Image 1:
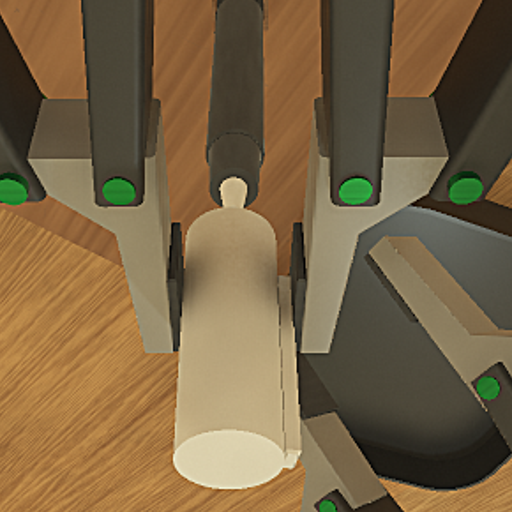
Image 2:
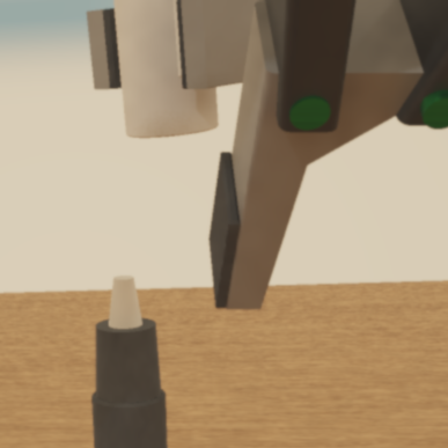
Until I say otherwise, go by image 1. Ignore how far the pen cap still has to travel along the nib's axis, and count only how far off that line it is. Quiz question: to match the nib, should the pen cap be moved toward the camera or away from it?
Away from it
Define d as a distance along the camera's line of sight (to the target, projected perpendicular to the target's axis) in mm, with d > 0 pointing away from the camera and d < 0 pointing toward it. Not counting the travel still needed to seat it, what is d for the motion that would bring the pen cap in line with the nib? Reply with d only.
12.3
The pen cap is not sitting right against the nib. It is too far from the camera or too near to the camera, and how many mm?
Too near to the camera, by 12.3 mm.
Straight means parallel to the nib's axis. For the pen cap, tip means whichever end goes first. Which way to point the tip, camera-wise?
Away from the camera.
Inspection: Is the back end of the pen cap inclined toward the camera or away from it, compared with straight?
The back end is inclined 4° away from the camera.
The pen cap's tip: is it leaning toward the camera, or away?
toward
